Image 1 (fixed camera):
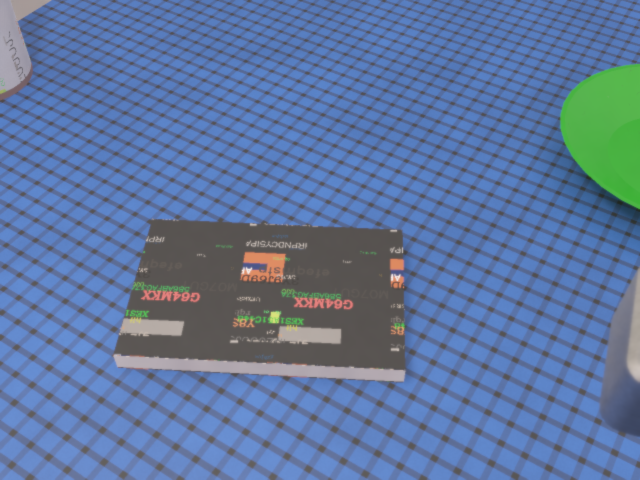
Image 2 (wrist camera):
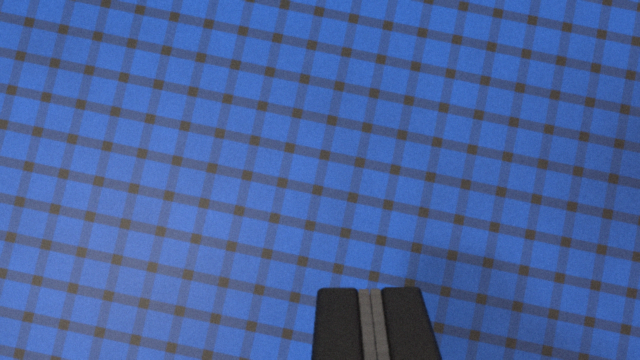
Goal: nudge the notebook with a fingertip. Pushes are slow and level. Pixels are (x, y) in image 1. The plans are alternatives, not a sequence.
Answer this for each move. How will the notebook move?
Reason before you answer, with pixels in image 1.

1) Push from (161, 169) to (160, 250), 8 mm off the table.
Center of mass: (268, 294)
Looking along the push, its line passes 58 mm right of the center of mass.
Pushing on the right turns it counterclockwise.
Answer: It slides, and turns counterclockwise by about 20° (seen from above).

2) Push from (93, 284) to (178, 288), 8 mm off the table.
Center of mass: (268, 294)
The line of the push goes through the center of mass.
That leaves almost no lever to turn it.
Answer: It slides along with almost no turn.
